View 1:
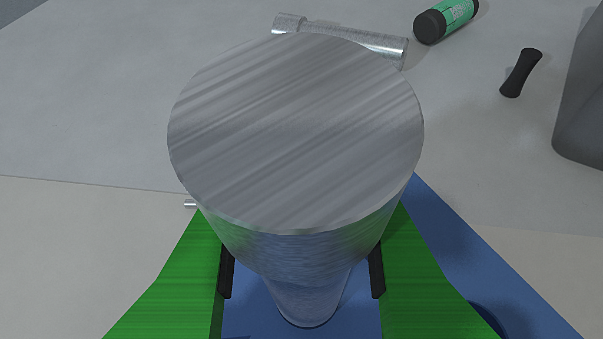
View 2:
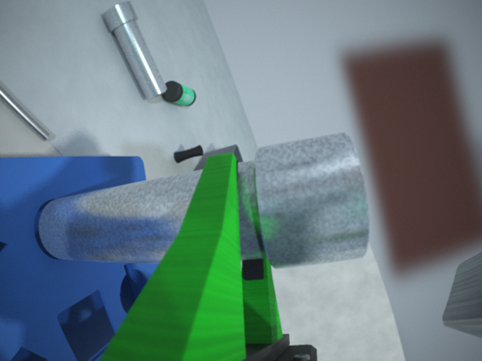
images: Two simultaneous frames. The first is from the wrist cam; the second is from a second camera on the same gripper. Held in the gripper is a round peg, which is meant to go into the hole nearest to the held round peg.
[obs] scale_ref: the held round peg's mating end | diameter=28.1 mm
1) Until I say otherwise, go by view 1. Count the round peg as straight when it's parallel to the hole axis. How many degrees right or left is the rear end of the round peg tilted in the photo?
2° left.
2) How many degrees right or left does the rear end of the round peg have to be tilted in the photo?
2° right.
